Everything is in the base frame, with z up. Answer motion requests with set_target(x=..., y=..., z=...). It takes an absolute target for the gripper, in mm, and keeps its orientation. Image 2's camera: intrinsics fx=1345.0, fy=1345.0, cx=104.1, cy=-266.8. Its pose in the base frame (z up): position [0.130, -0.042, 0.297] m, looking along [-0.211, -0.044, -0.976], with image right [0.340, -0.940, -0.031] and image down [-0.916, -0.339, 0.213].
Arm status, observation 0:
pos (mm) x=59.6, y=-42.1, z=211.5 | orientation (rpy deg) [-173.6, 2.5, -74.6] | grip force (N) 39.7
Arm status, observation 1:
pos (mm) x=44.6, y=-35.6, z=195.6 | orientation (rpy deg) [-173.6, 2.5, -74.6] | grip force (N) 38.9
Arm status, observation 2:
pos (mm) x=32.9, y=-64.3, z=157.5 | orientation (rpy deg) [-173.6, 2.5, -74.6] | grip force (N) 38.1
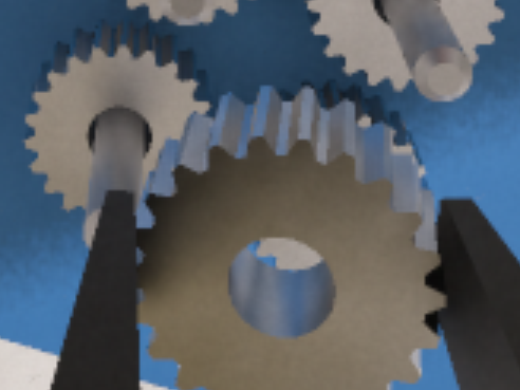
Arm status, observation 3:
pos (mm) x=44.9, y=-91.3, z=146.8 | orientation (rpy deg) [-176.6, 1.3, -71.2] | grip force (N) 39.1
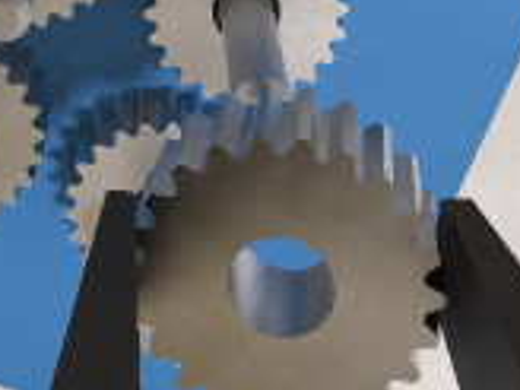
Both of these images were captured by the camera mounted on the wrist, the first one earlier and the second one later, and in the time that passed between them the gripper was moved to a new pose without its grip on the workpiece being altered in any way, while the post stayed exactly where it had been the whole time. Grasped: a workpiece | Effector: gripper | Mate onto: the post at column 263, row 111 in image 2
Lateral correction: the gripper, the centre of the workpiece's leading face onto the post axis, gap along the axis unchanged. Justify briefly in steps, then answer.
Now at x=44.9, y=-91.3, z=146.8
Move by x=-4.0, y=-1.6, z=0.0
x: 44.9 - 4.0 = 40.9
y: -91.3 - 1.6 = -92.9
z: 146.8 + 0.0 = 146.8
Final answer: set_target(x=40.9, y=-92.9, z=146.8)

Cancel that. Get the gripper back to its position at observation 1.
set_target(x=44.6, y=-35.6, z=195.6)

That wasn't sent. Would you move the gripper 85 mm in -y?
set_target(x=44.9, y=-176.3, z=146.8)
